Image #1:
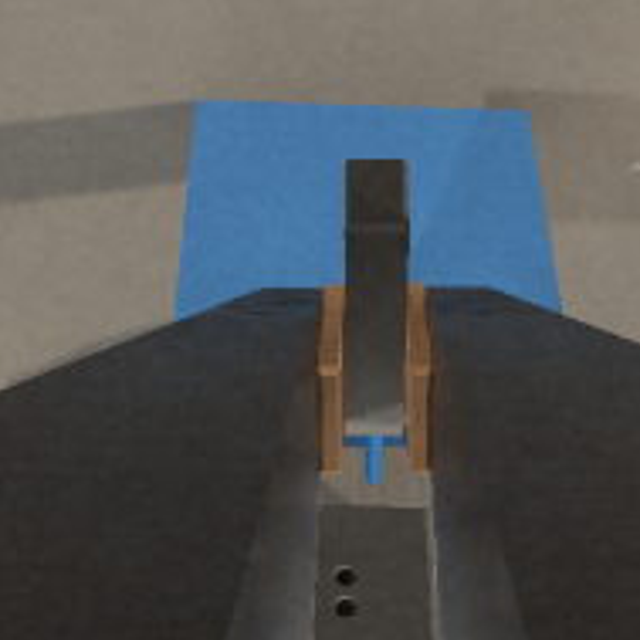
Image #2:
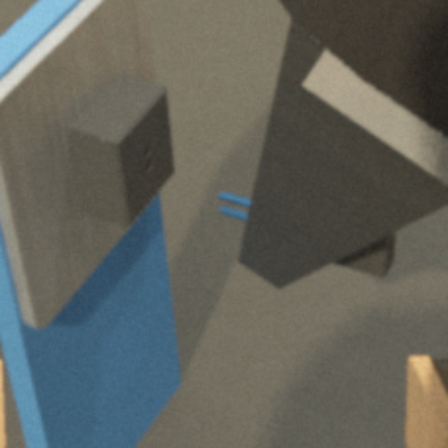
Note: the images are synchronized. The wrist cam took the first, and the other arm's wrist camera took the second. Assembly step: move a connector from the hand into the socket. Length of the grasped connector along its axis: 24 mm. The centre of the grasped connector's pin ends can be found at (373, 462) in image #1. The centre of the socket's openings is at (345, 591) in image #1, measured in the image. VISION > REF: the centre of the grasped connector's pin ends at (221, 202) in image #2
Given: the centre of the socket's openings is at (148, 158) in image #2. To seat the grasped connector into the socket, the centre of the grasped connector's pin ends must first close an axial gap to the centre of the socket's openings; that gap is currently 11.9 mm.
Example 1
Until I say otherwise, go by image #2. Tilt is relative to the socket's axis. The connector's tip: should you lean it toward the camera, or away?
away

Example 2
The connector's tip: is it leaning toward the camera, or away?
toward

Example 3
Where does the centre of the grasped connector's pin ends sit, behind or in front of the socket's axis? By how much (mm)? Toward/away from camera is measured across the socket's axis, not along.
behind, 1 mm

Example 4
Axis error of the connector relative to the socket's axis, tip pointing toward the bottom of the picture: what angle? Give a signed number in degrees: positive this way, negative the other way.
2.2

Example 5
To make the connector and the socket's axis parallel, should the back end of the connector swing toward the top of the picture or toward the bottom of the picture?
down
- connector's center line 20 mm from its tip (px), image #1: (376, 241)
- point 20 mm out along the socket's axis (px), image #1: (360, 404)
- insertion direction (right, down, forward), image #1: [-0.07, 0.75, 0.66]
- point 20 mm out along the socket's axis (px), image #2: (280, 203)
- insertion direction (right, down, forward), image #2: [-0.87, -0.32, 0.36]
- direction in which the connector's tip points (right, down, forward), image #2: [-0.90, -0.29, 0.33]
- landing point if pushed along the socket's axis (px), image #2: (144, 175)
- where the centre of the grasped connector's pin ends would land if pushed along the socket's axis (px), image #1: (363, 567)
